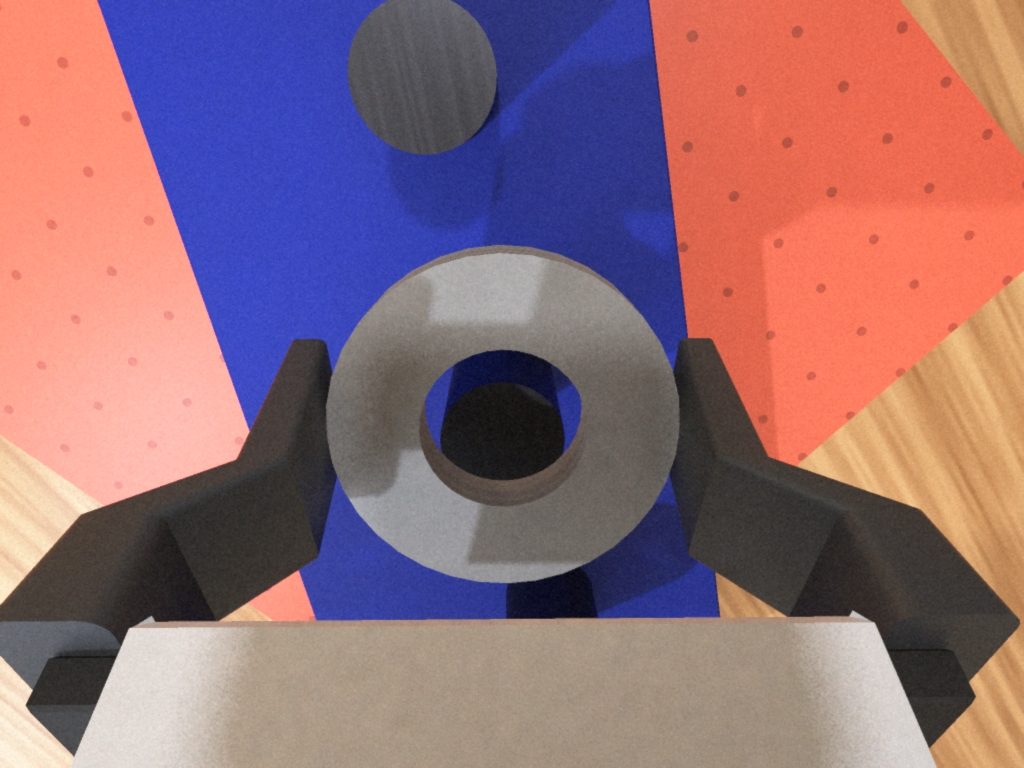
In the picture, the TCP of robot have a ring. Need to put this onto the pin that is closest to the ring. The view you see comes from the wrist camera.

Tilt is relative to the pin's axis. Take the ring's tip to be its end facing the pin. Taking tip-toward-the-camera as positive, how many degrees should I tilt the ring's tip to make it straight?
1.7 degrees

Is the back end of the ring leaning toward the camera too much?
Yes

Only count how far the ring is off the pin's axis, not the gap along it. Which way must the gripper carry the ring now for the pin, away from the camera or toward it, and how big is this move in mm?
Away from the camera, 10 mm.

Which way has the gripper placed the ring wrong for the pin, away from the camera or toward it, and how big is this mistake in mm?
Toward the camera, 10 mm.
